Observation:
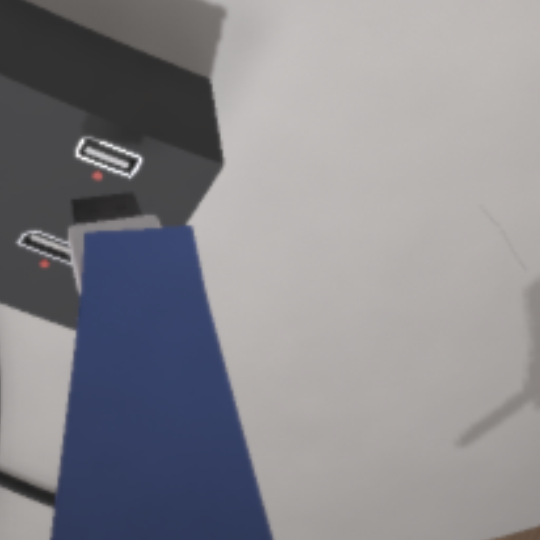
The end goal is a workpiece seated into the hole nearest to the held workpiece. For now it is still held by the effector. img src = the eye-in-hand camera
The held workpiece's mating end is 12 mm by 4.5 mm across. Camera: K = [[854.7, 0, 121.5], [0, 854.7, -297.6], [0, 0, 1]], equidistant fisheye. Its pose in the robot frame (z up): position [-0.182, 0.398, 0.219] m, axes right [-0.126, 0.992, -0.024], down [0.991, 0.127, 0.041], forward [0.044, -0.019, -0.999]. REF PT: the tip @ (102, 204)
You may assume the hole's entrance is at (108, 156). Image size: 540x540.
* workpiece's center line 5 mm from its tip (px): (107, 217)
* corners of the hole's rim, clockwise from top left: (85, 136), (141, 158), (130, 175), (75, 154)
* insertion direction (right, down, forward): [0.02, -0.04, 1.00]
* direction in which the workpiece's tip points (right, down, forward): [-0.18, 0.04, 0.98]
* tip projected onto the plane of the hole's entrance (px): (106, 163)

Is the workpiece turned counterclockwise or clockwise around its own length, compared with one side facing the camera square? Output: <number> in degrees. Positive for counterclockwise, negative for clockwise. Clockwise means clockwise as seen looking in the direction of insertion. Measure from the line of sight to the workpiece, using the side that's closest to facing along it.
-11

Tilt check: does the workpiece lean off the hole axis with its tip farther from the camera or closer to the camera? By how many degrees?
farther, 6 deg

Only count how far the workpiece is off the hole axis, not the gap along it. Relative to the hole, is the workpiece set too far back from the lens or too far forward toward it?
Too far back from the lens, 1.8 mm.

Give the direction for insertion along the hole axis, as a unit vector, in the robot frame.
[0.00, 0.00, -1.00]

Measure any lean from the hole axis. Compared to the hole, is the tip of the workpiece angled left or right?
Left.

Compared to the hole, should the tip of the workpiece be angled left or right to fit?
Right.

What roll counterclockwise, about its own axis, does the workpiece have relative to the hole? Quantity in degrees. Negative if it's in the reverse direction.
28

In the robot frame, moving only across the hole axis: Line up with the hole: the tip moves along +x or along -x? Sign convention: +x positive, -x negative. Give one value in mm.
-1.8
